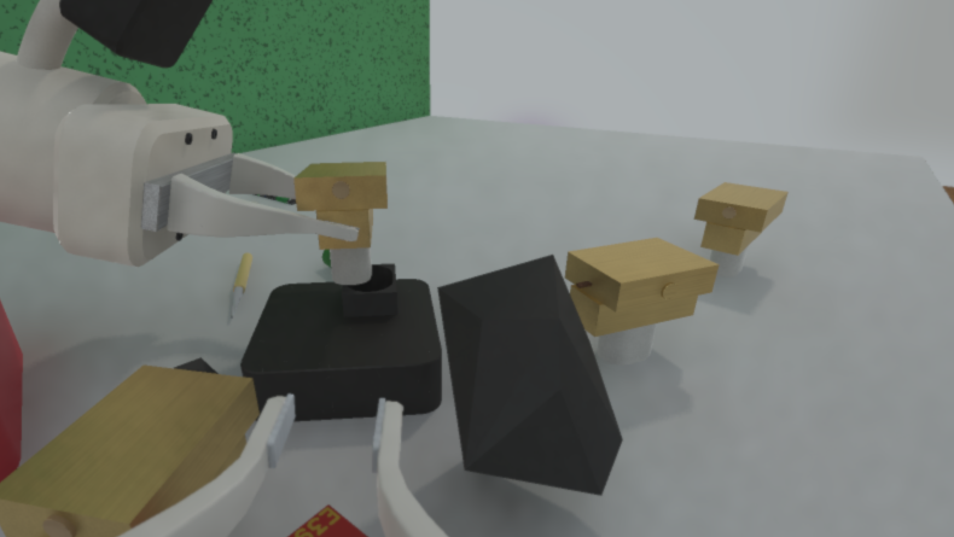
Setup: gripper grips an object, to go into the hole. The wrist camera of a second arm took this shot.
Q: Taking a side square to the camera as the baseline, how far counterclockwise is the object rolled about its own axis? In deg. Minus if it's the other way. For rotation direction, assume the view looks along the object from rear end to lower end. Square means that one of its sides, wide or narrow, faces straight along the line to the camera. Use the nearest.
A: -5

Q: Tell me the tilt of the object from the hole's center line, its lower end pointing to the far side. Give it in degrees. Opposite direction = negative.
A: -6

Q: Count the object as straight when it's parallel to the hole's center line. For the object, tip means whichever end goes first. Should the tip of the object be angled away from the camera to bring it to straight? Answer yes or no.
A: yes

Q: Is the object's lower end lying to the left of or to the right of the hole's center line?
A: left

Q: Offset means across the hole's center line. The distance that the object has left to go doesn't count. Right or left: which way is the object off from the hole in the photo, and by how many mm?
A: Left, 9 mm

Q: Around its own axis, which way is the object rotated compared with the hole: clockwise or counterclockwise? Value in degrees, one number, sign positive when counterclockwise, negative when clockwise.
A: 0

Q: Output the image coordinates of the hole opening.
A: (370, 277)

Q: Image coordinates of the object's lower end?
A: (352, 276)

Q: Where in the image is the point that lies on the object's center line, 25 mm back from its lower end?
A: (348, 227)

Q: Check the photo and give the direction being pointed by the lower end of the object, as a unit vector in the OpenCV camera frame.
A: [0.02, 0.94, 0.34]

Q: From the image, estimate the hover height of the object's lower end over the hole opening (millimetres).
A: 2

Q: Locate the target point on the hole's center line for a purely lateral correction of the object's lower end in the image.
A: (369, 275)

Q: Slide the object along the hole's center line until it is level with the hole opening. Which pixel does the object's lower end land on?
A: (352, 278)

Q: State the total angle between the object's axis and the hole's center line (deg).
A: 6
